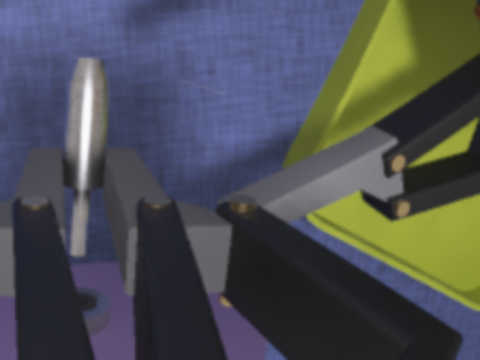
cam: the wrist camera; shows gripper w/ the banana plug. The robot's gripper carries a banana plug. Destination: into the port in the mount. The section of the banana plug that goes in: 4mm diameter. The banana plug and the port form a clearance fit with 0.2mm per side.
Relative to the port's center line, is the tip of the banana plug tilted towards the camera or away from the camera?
Towards

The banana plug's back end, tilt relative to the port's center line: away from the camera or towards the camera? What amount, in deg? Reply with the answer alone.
Away, 6 deg

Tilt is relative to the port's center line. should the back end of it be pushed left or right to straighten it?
left

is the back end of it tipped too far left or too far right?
right

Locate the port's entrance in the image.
(78, 302)

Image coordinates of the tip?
(77, 255)

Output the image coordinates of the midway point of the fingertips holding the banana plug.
(82, 172)

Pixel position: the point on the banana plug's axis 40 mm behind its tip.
(87, 93)

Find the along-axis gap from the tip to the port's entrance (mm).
13 mm

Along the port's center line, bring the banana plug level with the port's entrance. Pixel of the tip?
(76, 302)
